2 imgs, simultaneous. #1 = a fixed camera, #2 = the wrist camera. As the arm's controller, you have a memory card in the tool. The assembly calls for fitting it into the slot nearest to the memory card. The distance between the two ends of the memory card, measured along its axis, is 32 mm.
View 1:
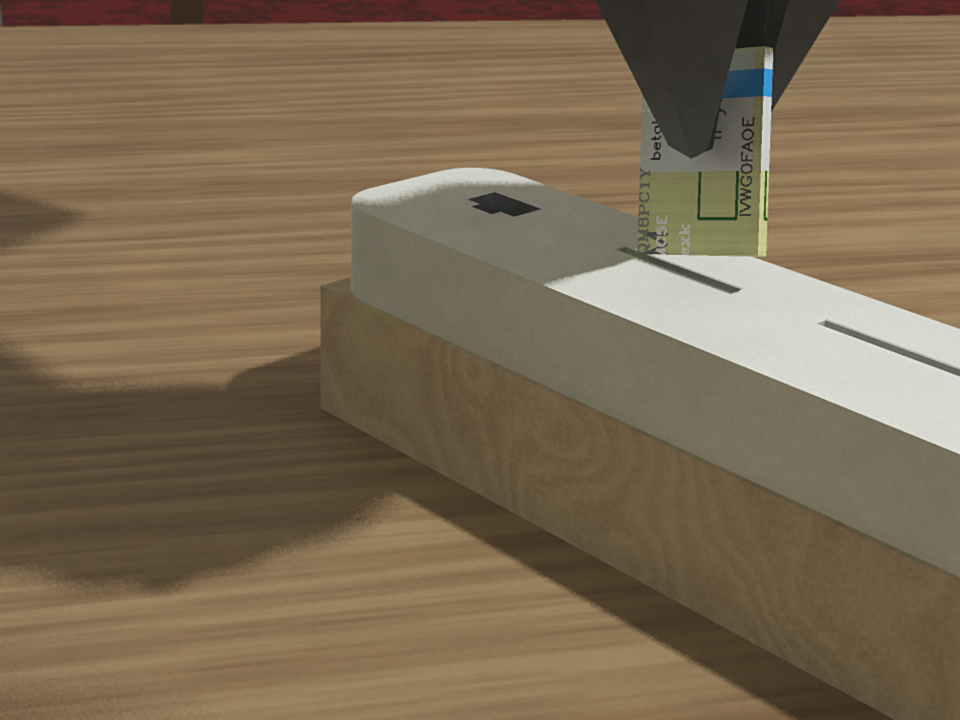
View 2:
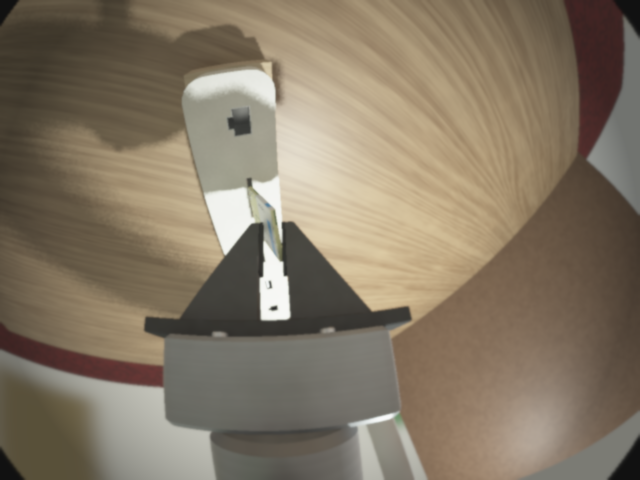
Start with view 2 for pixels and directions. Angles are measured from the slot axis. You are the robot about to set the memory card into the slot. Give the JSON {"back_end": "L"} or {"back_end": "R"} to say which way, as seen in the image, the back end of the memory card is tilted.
{"back_end": "R"}
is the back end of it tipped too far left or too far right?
right
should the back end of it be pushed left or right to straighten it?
left
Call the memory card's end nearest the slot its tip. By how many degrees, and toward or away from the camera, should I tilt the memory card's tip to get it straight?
15 degrees, toward the camera.
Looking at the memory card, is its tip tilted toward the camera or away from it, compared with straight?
away
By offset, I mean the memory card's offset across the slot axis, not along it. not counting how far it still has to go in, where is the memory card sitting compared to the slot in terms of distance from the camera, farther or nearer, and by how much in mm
farther, 4.1 mm
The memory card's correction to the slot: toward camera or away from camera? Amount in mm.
Toward camera, 4.1 mm.
